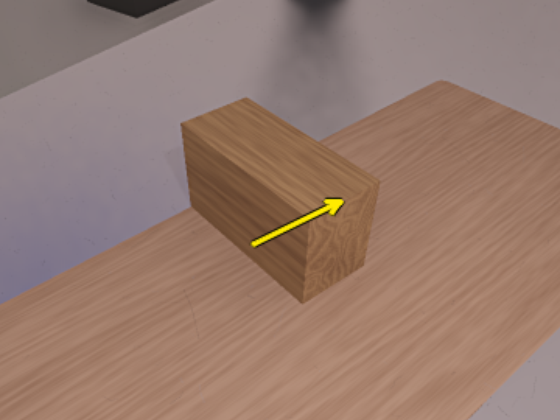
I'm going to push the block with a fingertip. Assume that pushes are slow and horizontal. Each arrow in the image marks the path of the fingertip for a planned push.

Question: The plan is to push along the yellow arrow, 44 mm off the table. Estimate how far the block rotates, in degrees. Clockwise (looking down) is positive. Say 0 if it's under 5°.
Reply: -45
